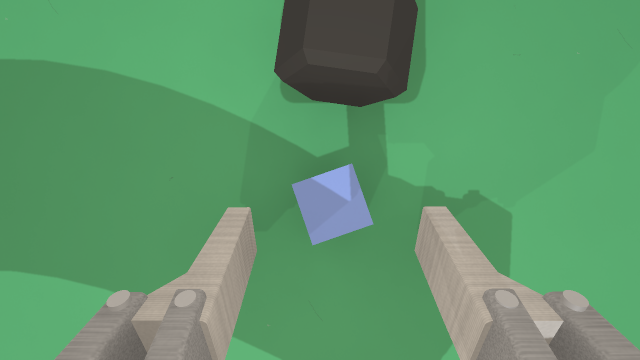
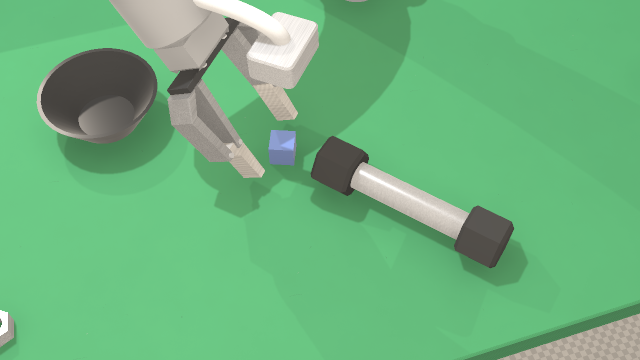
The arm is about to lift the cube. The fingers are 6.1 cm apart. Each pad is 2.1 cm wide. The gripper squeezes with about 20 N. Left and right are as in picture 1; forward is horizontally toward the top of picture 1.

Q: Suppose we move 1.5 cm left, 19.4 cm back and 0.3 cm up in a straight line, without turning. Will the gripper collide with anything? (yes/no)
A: yes
